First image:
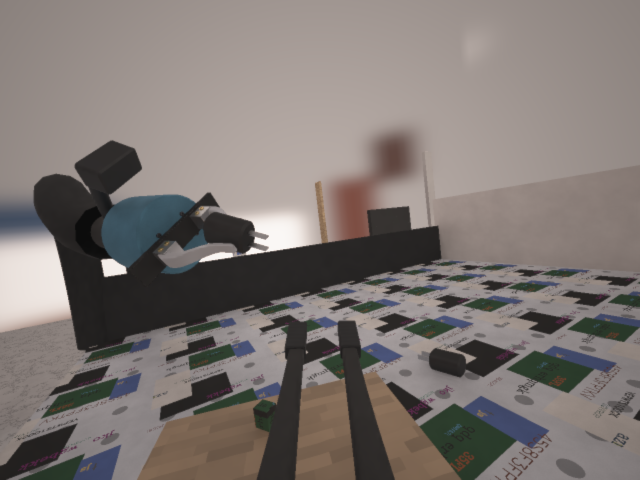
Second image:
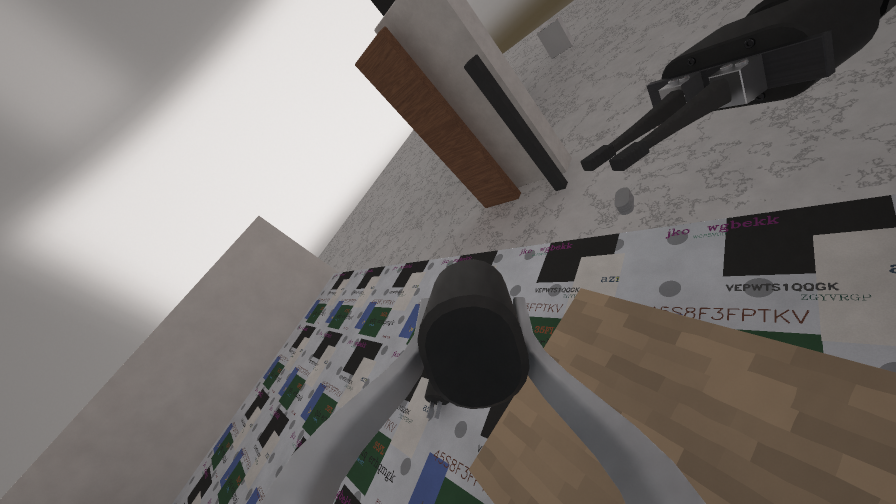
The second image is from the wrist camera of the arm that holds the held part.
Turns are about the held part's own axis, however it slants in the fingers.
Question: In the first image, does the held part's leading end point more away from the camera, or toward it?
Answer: toward
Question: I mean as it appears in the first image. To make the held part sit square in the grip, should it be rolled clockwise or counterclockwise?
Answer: counterclockwise
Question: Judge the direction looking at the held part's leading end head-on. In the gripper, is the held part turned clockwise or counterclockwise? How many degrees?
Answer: 15° clockwise
